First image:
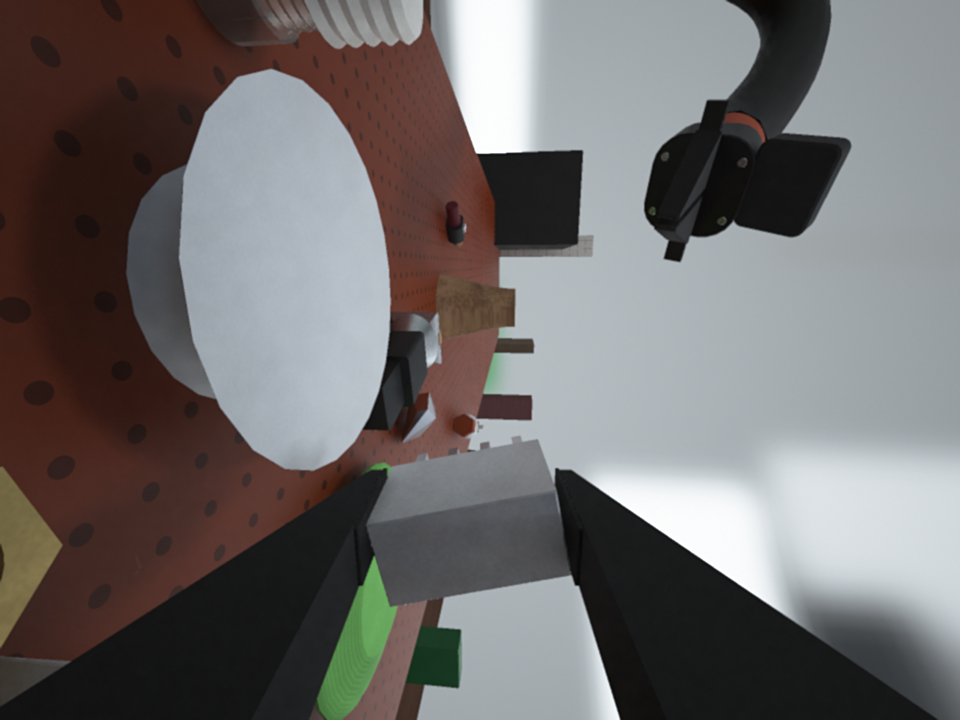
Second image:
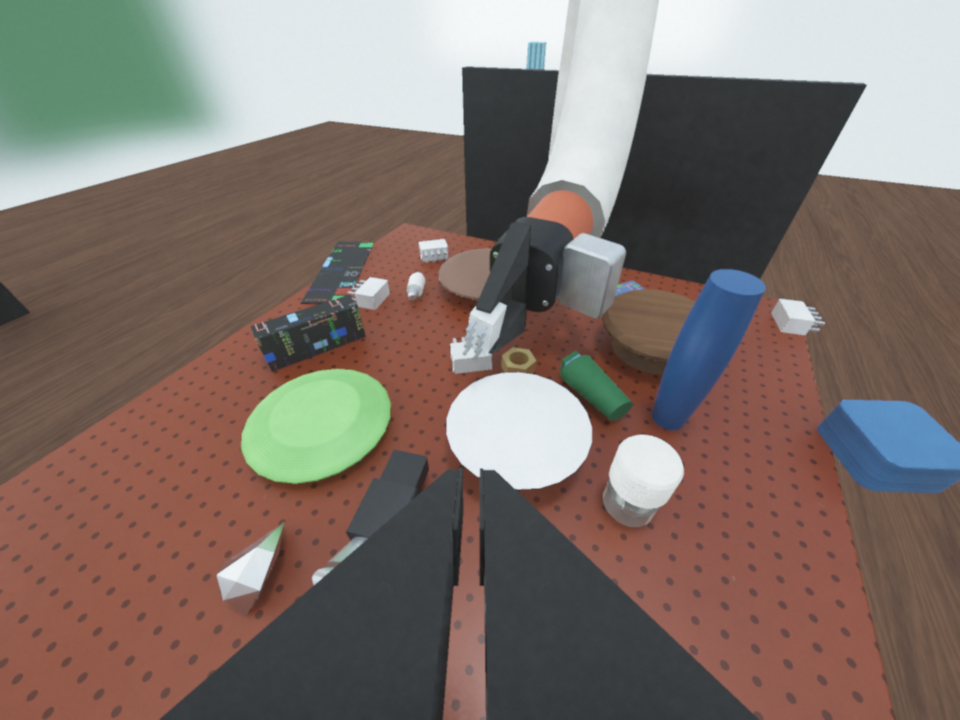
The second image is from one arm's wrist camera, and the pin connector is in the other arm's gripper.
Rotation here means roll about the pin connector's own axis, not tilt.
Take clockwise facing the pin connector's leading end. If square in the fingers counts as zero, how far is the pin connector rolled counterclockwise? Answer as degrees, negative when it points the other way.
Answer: -11.5
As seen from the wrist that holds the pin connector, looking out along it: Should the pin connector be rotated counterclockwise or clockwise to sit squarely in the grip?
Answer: Clockwise
